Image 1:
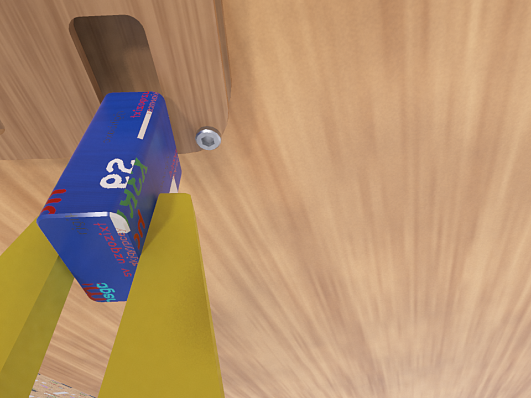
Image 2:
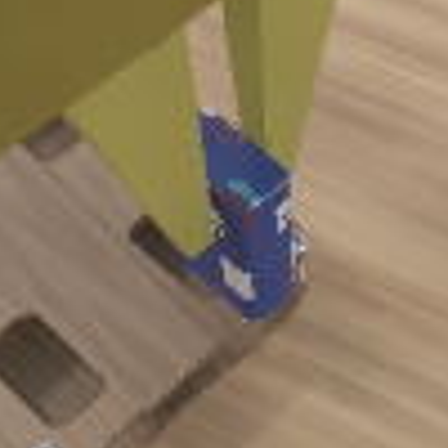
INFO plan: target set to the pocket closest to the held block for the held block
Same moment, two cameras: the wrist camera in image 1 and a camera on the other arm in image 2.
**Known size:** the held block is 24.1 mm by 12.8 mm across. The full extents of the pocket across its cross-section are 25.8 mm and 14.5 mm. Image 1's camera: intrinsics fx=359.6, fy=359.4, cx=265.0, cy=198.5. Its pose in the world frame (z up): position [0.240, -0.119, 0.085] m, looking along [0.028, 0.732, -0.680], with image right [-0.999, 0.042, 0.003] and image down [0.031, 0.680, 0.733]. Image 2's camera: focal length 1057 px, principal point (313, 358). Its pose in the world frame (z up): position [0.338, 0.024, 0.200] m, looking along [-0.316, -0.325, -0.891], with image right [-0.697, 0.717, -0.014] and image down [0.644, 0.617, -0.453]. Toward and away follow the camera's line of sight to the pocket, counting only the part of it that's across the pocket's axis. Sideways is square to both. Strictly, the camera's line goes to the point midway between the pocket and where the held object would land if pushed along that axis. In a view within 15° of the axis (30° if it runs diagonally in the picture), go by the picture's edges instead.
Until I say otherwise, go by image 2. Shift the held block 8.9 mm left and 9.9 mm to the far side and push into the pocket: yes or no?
No. Swing the held block's back end 2.9 degrees to the near side, pivoting on its leading end. Then make that move, and slide it straight in.
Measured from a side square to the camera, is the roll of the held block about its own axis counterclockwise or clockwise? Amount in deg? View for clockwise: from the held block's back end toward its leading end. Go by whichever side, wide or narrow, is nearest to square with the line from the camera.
35.5 degrees counterclockwise
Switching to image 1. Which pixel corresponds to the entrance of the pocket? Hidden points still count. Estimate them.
(124, 79)
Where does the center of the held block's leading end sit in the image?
(146, 138)
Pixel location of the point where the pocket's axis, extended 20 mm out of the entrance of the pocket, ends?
(93, 138)
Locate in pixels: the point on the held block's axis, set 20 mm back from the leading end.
(126, 199)
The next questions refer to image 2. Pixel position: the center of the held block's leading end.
(237, 271)
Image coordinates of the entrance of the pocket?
(188, 247)
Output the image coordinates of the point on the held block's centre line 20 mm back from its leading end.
(228, 210)
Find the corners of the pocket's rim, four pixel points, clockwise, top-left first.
(121, 232), (172, 192), (256, 262), (205, 306)
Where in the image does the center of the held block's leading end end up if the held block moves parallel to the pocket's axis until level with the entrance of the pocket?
(238, 279)
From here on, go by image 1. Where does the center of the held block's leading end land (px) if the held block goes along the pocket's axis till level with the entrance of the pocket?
(149, 130)
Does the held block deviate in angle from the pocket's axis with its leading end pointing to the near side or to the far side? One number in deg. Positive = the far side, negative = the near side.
2.9
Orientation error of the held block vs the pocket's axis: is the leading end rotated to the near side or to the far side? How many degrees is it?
2.9 degrees to the far side
